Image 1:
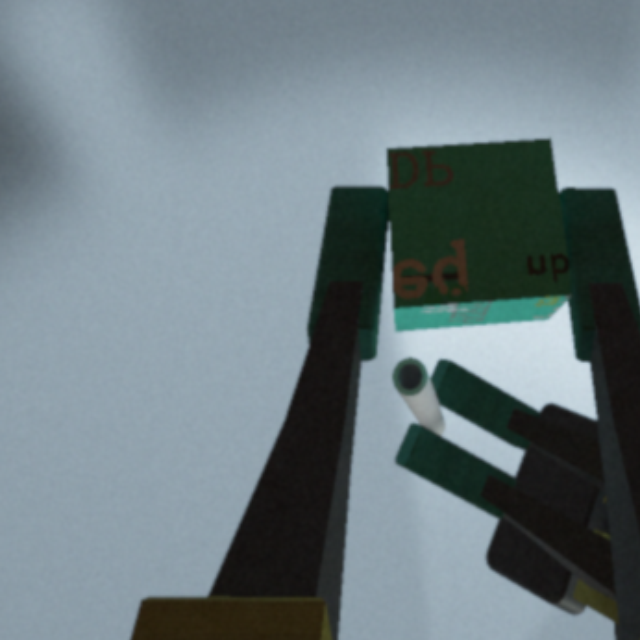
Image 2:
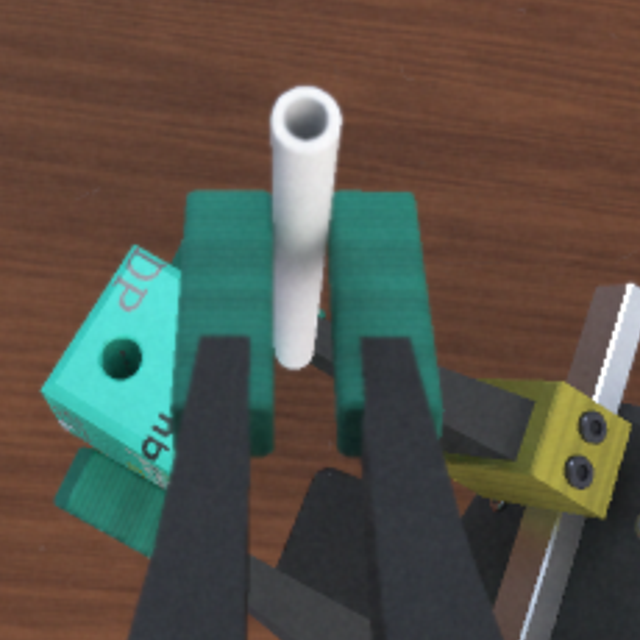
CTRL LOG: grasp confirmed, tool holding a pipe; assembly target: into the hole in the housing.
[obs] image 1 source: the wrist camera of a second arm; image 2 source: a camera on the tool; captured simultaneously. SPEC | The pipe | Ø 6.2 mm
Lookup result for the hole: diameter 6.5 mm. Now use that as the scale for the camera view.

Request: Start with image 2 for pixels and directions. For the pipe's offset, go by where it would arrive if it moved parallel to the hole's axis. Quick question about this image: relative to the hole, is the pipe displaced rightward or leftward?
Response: It's displaced rightward.
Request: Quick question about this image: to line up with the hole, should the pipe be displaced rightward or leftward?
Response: It should be displaced leftward.
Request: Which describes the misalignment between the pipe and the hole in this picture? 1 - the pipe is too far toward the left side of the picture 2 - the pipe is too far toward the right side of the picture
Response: 2
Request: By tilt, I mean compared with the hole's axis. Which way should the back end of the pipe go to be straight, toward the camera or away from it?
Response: Away from the camera, by 5°.
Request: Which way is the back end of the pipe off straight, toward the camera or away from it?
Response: Toward the camera, by 5°.
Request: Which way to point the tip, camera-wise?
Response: Toward the camera.
